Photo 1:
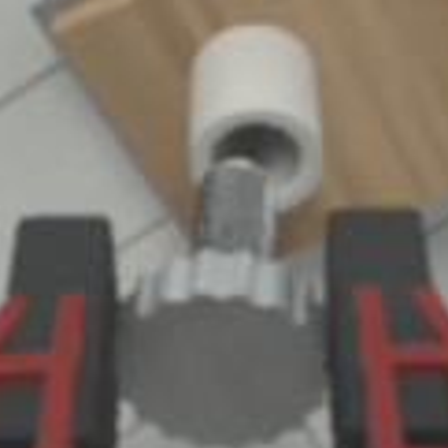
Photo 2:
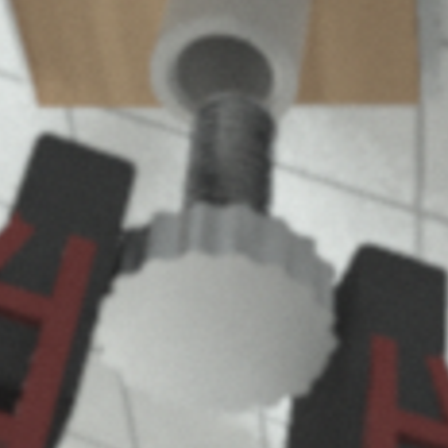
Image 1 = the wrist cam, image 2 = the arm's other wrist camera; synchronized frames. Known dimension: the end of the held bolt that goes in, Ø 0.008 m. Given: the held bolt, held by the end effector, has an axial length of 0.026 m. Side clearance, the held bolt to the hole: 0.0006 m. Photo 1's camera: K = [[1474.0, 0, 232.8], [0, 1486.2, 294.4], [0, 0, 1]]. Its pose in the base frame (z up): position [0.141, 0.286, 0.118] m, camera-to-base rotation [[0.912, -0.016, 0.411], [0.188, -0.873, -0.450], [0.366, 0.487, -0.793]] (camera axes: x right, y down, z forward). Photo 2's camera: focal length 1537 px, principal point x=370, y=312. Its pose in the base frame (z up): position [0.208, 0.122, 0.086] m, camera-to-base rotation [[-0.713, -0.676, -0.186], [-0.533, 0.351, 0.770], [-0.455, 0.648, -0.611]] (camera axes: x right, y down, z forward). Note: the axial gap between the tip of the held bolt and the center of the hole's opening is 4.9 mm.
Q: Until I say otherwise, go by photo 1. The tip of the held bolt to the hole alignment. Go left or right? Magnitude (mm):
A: 1.9 mm right
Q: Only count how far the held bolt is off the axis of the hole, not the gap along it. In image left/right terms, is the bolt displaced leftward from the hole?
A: Yes
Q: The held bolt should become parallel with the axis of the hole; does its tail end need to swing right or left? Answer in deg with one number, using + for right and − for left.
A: 4
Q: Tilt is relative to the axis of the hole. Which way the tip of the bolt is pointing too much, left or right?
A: It points too much to the right.
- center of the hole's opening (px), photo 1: x=256, y=164
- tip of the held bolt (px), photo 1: x=238, y=190
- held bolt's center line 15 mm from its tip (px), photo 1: x=228, y=292
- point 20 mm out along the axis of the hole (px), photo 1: x=261, y=298
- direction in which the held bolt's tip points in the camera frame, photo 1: [0.06, -0.67, 0.74]
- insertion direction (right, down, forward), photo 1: [-0.01, -0.68, 0.74]
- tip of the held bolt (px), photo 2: x=234, y=124
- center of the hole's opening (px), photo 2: x=223, y=79
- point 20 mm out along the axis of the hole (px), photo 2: x=191, y=225
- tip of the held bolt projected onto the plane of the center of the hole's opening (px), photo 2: x=241, y=91
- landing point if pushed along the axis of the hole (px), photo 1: x=237, y=159
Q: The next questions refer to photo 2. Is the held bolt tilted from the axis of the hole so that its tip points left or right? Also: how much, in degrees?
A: 4 degrees left
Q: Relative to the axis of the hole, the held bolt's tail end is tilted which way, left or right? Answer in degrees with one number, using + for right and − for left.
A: 4
